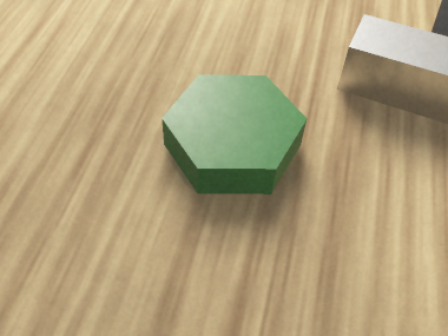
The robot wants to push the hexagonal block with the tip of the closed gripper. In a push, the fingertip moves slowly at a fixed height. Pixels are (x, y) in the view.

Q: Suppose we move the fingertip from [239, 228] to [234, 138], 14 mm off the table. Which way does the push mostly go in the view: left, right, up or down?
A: up

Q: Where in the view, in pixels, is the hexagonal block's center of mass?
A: [233, 131]

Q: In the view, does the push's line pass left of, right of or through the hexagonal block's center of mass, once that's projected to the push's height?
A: Through it

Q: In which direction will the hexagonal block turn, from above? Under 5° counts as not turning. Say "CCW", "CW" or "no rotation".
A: no rotation
